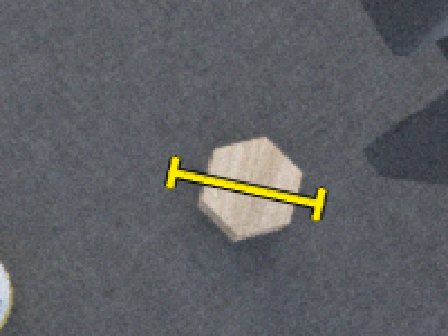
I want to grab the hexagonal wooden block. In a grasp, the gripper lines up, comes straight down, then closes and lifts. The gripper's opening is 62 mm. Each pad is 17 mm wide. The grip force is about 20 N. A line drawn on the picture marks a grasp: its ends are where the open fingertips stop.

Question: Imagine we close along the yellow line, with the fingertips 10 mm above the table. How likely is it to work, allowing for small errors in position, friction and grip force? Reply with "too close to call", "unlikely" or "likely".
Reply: likely
